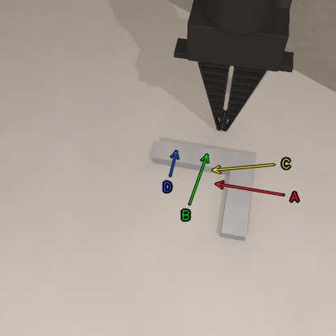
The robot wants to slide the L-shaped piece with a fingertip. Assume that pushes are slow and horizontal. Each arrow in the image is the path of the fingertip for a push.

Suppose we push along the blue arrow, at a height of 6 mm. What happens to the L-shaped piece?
It slides, and turns clockwise by about 15° (seen from above).

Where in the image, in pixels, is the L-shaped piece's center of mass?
(216, 176)
